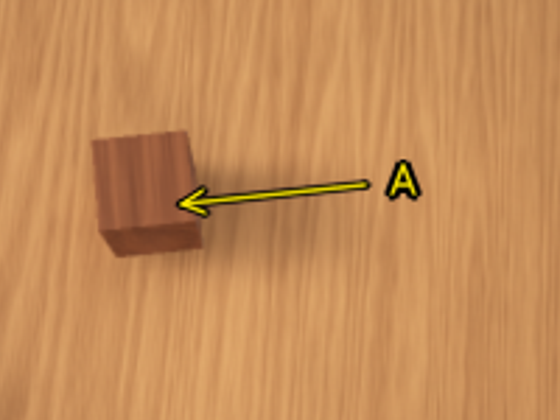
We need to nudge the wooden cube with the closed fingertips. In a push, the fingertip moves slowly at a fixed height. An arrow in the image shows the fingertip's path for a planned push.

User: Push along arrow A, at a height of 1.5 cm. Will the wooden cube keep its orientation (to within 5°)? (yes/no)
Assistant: no
